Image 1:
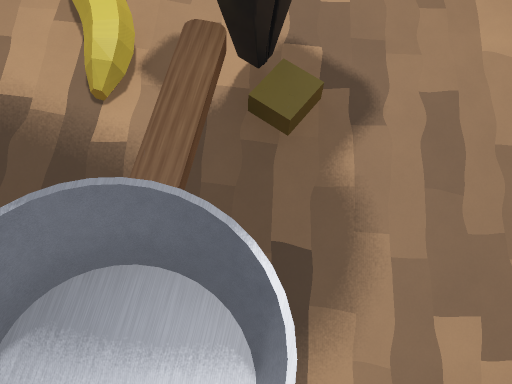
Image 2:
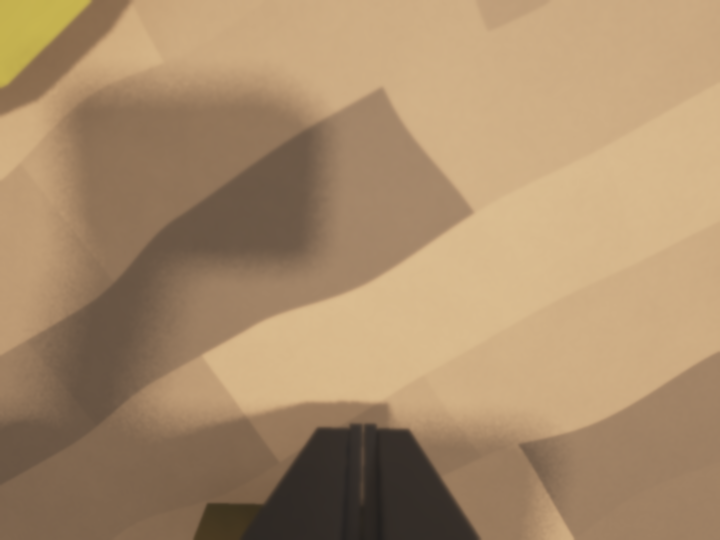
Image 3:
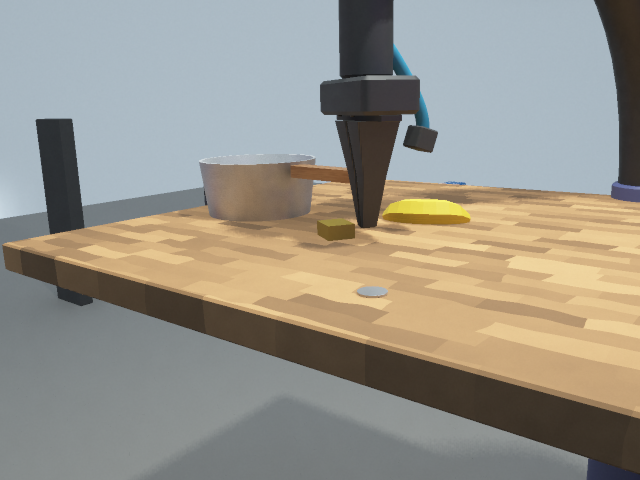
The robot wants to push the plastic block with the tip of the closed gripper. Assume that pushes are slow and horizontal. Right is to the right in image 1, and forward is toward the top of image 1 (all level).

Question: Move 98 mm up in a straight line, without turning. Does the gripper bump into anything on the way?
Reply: No.
